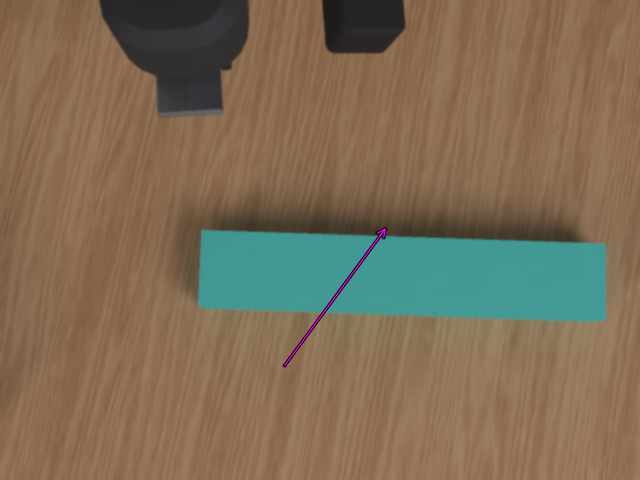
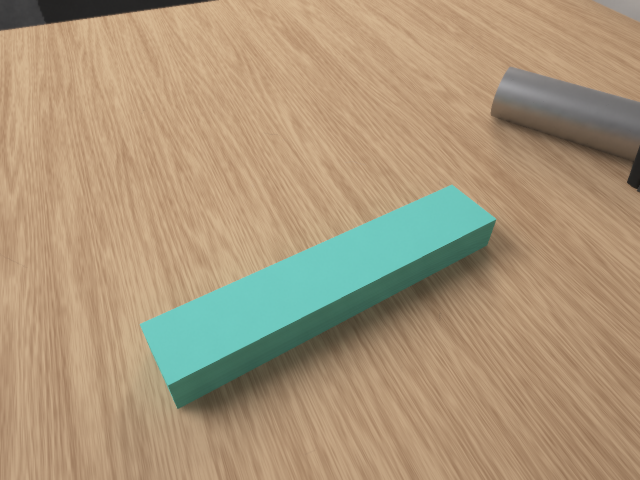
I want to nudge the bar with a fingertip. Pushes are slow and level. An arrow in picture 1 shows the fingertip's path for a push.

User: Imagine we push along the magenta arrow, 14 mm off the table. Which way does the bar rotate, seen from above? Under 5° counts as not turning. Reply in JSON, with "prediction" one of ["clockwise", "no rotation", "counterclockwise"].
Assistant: {"prediction": "clockwise"}
